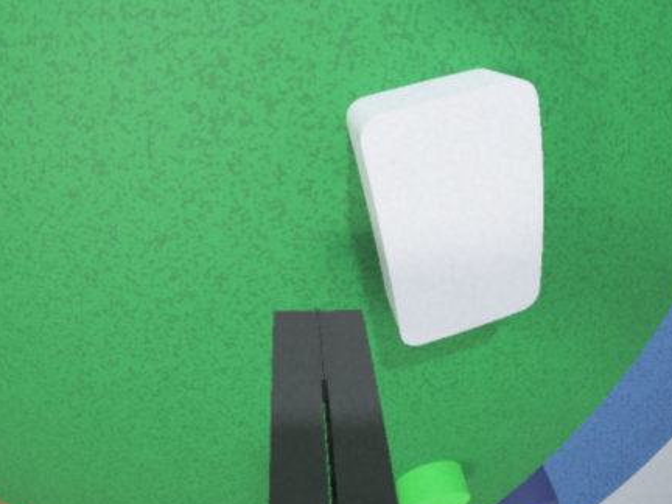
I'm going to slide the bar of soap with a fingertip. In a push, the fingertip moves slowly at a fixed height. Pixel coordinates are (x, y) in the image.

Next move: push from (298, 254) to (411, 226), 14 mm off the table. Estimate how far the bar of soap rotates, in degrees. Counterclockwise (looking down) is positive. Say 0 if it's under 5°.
0
